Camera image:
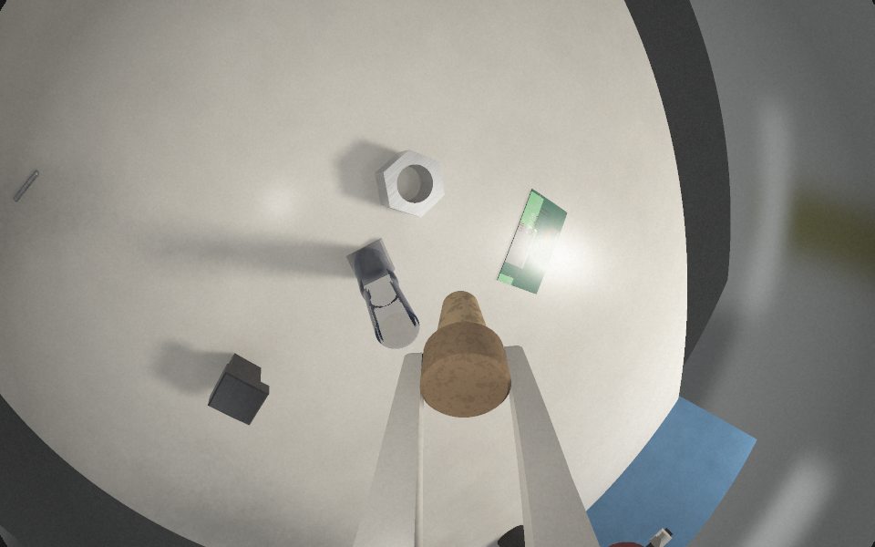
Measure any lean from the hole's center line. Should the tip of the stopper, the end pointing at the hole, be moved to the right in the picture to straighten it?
No

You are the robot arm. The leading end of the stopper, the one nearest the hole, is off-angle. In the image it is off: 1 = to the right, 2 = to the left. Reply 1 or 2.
1

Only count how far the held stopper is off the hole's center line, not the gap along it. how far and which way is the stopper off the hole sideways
18 mm right

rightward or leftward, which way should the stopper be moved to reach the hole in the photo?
leftward

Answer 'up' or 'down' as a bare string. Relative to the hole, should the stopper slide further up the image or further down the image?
down

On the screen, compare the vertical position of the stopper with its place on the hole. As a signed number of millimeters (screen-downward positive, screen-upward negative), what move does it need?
+20 mm

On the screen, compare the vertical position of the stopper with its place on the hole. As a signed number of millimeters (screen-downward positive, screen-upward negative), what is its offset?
-20 mm

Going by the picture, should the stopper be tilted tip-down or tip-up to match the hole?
tip-down

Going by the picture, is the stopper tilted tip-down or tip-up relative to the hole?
tip-up
